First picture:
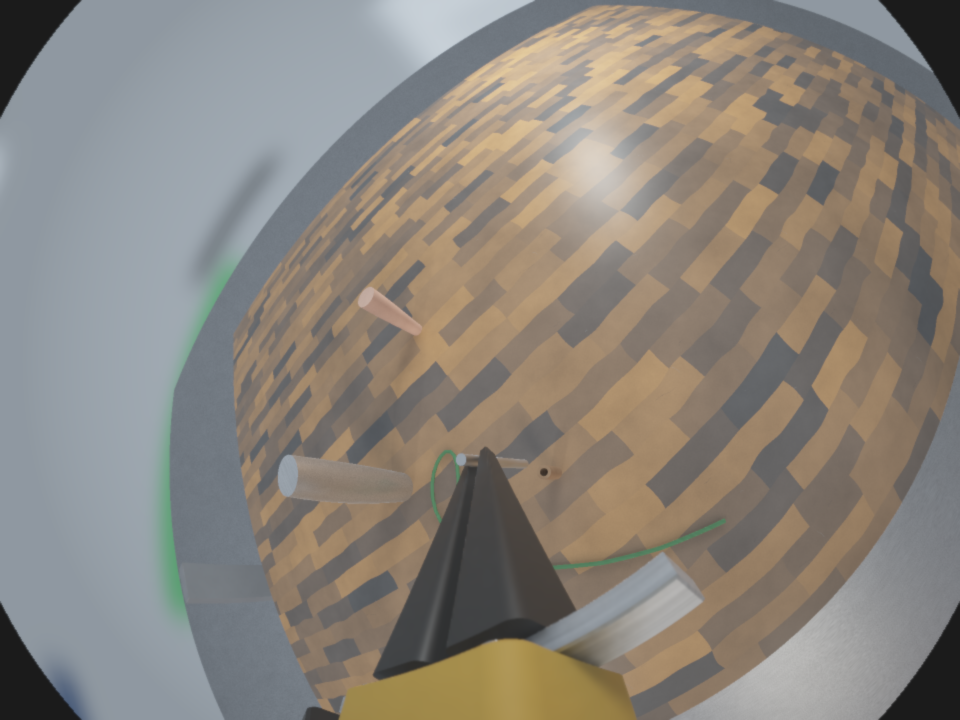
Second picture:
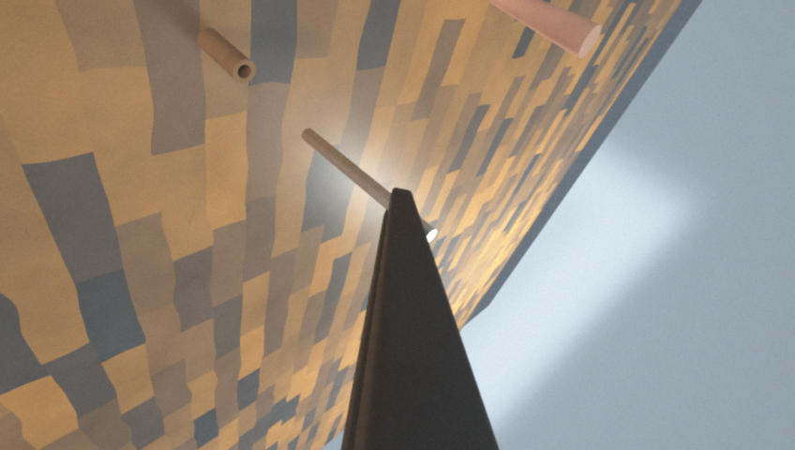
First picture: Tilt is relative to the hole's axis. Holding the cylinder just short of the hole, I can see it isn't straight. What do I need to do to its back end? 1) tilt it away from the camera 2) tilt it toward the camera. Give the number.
2

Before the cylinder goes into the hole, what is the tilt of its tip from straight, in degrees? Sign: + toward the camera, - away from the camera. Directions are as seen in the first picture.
+2°

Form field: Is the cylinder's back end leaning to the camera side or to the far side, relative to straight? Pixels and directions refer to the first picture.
The back end leans 2° to the far side.

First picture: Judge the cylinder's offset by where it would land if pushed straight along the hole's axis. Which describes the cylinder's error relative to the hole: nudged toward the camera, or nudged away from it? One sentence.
It's nudged toward the camera.

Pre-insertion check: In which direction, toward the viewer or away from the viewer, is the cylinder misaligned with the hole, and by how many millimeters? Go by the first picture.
Toward the viewer, 1.5 mm

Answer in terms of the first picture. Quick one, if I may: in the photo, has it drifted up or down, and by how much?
Up, 3.6 mm

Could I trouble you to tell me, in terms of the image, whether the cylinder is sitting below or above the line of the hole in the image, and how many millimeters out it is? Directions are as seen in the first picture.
Above, 3.6 mm

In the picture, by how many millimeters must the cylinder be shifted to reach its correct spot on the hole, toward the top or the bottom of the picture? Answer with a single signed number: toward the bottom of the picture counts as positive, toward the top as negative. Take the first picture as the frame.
+3.6 mm

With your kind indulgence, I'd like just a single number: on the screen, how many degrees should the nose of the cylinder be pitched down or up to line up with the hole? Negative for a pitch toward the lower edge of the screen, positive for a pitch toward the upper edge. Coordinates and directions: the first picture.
-2°
